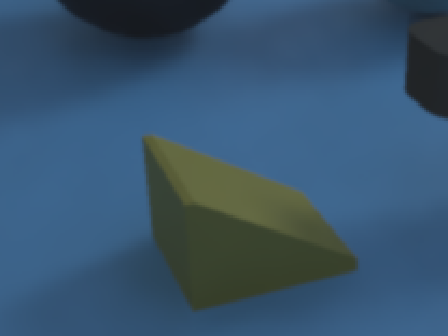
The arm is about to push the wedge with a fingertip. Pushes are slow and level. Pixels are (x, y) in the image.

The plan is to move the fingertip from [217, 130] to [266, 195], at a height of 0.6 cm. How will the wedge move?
It slides, and turns clockwise by about 15° (seen from above).
